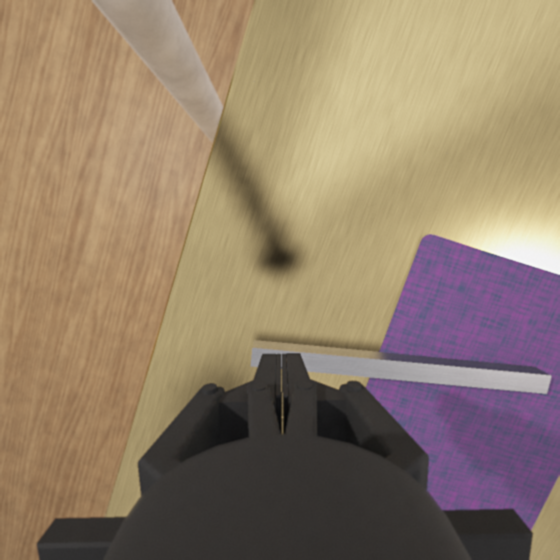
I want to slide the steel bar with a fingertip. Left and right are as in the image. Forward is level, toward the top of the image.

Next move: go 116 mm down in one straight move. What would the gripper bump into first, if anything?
Nothing
